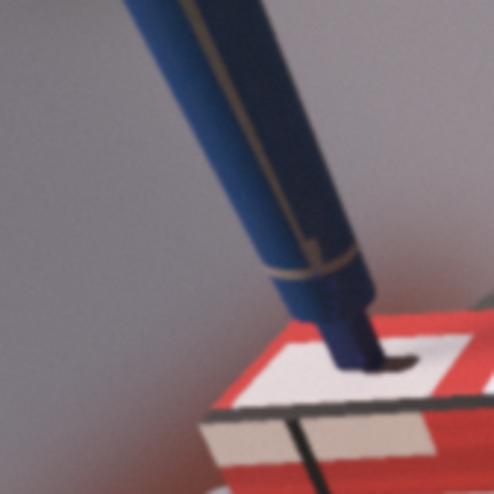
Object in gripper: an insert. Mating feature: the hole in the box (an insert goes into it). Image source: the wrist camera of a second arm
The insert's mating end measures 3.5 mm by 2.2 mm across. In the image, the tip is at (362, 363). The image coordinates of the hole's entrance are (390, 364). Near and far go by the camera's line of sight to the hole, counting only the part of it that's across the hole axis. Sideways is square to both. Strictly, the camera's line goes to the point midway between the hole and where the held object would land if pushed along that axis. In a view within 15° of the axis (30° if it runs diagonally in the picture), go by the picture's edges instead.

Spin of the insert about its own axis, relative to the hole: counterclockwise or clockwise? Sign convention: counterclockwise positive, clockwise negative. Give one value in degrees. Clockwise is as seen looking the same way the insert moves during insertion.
-6
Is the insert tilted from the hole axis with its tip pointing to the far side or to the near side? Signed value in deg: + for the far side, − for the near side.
6
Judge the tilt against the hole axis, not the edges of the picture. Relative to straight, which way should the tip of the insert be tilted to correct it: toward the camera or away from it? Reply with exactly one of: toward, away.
toward
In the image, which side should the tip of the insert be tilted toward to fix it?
Left
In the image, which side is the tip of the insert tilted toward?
Right
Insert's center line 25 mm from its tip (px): (221, 57)
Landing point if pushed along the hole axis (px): (363, 366)
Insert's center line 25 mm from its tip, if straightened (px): (231, 41)
